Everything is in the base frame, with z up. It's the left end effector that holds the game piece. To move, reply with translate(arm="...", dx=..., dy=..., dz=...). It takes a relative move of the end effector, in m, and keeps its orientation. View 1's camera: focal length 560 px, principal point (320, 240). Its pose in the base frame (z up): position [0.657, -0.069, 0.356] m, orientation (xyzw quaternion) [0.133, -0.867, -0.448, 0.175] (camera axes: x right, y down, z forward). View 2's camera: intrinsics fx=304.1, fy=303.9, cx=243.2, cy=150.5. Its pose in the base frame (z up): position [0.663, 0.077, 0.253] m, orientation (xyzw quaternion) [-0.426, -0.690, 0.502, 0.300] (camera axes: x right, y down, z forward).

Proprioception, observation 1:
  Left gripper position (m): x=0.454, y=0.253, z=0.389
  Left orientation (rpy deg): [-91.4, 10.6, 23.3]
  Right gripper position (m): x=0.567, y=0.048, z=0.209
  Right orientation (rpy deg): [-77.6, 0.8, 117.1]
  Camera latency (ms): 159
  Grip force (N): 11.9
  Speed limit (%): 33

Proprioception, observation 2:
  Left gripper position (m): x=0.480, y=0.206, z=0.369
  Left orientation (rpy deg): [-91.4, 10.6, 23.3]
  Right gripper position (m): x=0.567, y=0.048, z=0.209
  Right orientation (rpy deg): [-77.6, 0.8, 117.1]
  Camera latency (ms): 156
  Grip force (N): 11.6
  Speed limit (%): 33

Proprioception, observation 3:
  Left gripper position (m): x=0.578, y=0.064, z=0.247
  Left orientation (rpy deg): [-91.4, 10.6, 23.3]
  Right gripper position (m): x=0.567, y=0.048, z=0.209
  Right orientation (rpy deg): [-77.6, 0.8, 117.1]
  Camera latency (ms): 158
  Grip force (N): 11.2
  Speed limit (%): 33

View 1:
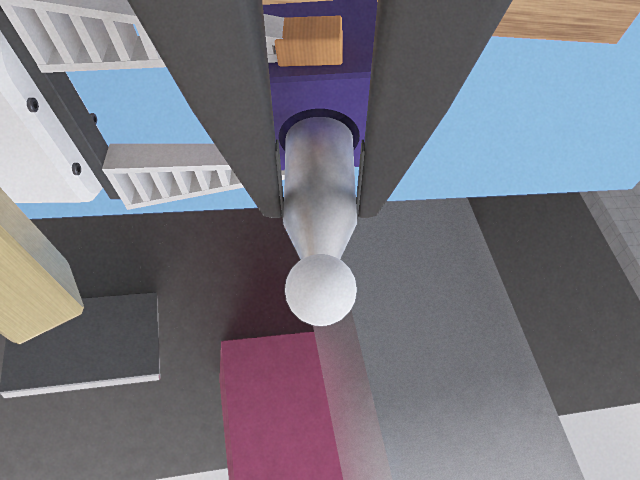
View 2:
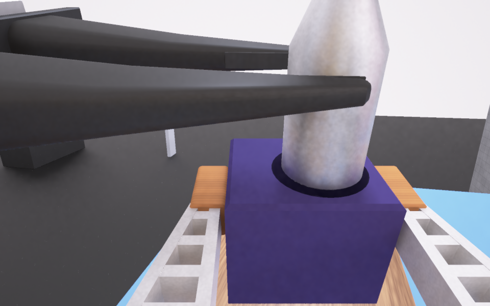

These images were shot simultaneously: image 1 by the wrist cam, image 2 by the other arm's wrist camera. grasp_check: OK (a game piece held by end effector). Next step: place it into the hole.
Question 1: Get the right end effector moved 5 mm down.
translate(arm="right", dx=0.000, dy=0.000, dz=-0.005)
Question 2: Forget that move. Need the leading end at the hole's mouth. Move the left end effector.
translate(arm="left", dx=0.000, dy=0.000, dz=0.000)
